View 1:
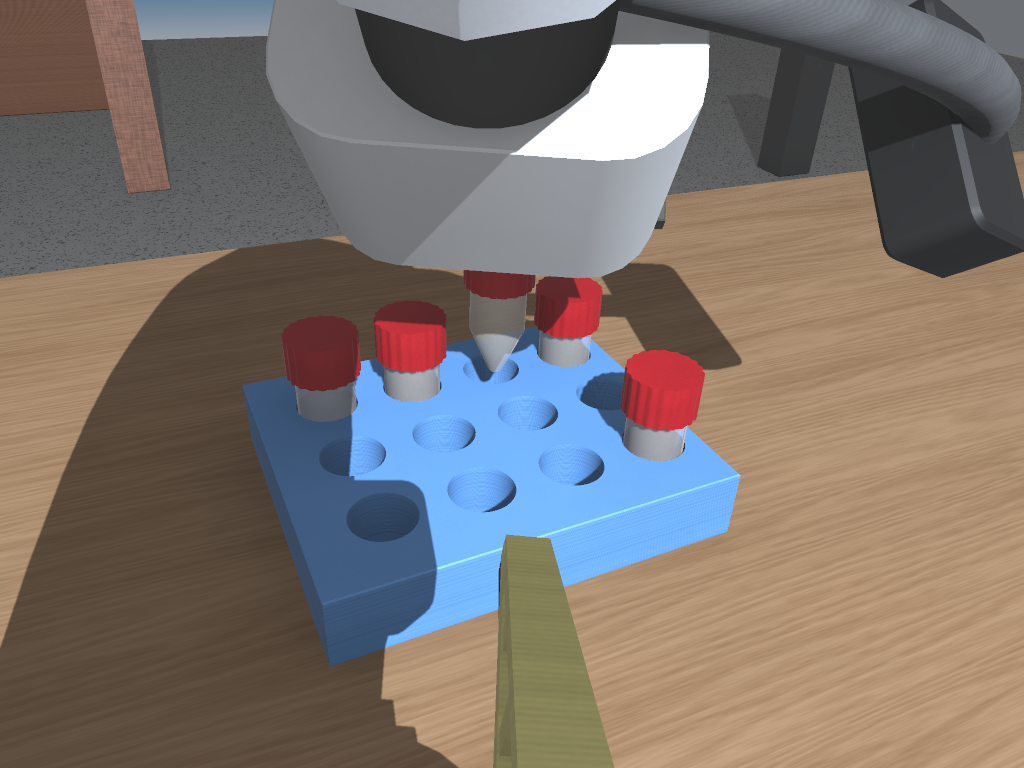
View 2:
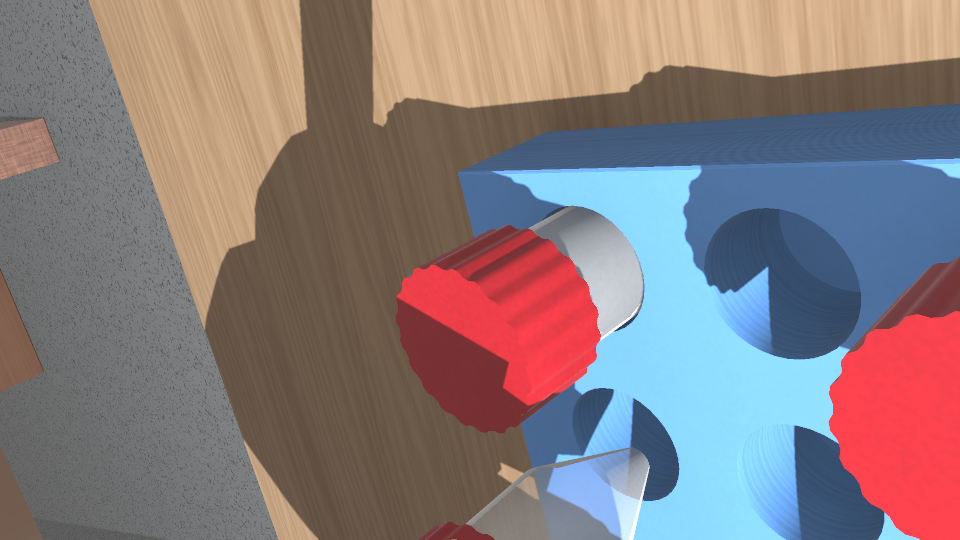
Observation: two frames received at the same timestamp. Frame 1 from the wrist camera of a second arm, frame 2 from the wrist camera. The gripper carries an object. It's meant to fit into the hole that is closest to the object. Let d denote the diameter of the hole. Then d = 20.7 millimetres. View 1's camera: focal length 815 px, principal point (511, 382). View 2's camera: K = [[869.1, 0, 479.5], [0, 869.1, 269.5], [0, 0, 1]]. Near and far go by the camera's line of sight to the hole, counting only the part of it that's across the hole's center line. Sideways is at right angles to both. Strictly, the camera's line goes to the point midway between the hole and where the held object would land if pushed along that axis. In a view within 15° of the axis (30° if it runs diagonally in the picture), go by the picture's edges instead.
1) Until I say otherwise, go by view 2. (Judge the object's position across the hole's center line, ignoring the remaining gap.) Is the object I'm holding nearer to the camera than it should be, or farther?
It's nearer than it should be.

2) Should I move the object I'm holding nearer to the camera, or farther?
I should move it farther.

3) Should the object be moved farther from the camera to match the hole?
Yes

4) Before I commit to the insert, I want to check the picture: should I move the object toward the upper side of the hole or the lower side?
Move it toward the upper side in the picture.

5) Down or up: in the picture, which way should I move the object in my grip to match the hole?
up

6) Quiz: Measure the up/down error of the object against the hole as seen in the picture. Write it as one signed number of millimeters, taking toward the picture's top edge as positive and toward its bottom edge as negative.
-3.1 mm
